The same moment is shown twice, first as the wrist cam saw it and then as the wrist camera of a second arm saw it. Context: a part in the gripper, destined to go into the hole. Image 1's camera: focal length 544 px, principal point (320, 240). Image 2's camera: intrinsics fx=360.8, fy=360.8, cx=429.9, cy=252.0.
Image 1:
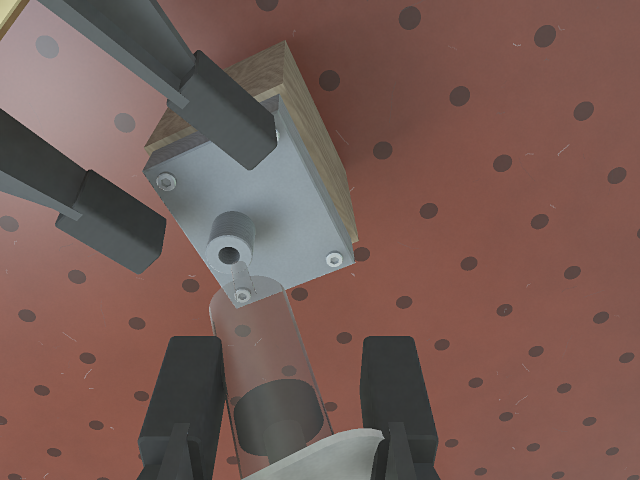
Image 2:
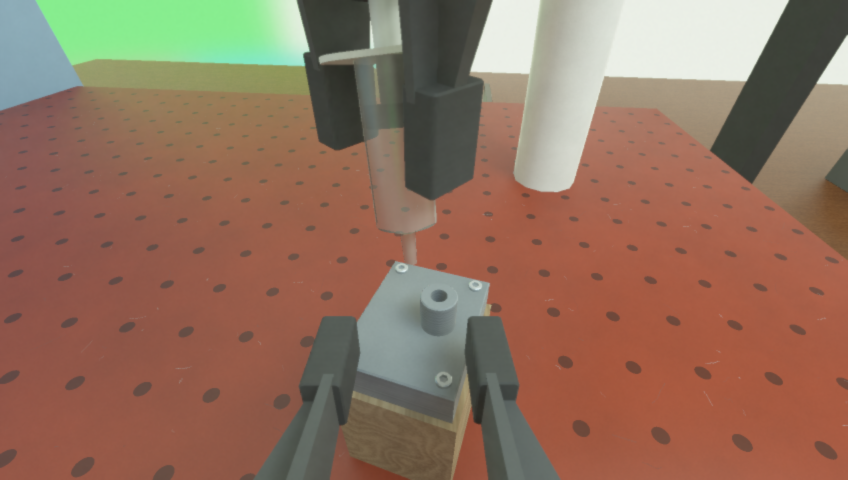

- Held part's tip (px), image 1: (238, 266)
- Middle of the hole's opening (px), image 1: (229, 255)
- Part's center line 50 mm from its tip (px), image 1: (283, 436)
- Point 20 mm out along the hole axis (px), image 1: (221, 297)
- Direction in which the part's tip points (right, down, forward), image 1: [-0.28, -0.63, 0.73]
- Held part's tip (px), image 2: (410, 262)
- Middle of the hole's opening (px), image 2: (439, 295)
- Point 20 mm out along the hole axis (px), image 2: (440, 254)
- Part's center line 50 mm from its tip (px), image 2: (393, 98)
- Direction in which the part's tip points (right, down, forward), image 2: [0.07, 0.92, 0.40]
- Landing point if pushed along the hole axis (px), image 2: (411, 302)
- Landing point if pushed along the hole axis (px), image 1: (244, 229)
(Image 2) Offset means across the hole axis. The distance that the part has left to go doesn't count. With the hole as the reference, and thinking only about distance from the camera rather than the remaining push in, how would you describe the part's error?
Closer to the camera than the target
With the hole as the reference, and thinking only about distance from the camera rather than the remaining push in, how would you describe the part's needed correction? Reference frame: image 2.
Further from the camera
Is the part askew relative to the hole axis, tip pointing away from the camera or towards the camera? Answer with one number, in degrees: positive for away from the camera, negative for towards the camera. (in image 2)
-16
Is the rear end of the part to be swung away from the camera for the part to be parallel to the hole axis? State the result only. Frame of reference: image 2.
No
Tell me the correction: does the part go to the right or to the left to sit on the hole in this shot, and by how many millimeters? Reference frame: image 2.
To the right, 10.0 millimeters
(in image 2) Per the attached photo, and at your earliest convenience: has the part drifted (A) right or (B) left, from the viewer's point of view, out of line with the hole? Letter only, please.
B
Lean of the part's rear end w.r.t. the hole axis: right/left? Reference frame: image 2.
Left
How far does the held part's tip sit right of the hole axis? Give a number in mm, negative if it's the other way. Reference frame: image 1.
3.0
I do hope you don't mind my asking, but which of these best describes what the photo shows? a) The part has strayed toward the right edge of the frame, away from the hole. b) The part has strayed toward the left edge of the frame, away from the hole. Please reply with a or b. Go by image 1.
a
